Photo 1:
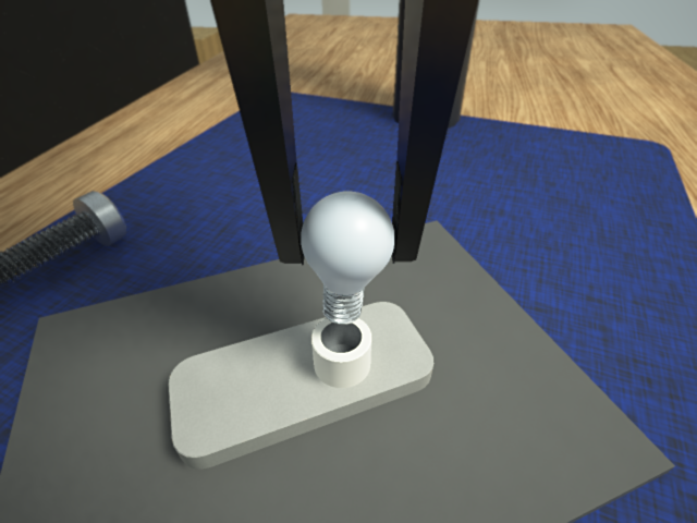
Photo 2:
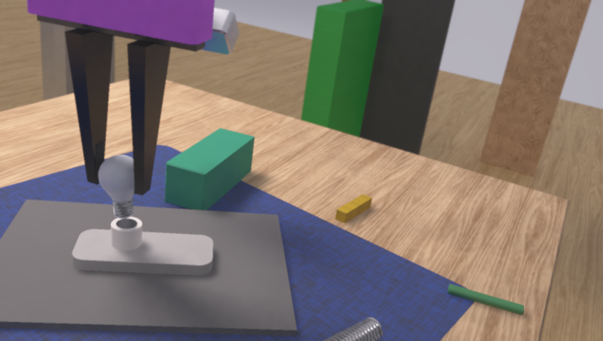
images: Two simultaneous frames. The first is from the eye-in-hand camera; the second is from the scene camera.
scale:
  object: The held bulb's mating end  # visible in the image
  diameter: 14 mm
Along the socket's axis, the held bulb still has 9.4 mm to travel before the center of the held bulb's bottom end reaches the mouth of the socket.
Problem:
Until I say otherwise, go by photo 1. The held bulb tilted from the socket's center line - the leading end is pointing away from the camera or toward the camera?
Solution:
Toward

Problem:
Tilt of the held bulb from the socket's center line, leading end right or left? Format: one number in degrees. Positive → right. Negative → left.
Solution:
-4

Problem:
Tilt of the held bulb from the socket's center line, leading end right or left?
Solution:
Left

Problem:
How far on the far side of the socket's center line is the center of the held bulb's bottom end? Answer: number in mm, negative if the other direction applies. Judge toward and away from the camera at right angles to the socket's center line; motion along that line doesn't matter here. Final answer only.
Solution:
3.5

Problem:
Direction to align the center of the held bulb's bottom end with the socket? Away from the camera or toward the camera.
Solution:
Toward
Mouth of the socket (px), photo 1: (341, 336)
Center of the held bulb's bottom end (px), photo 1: (342, 311)
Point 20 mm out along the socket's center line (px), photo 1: (340, 297)
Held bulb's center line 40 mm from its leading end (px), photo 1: (349, 213)
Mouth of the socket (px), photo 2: (126, 223)
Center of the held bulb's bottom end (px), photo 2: (124, 214)
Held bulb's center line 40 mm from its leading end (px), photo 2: (119, 163)
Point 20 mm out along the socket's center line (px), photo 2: (127, 199)
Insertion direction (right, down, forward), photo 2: [-0.13, 0.91, 0.40]
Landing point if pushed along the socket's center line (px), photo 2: (123, 225)
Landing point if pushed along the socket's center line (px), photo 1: (342, 328)

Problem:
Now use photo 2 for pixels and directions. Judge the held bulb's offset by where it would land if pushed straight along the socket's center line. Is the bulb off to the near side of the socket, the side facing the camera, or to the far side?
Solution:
near
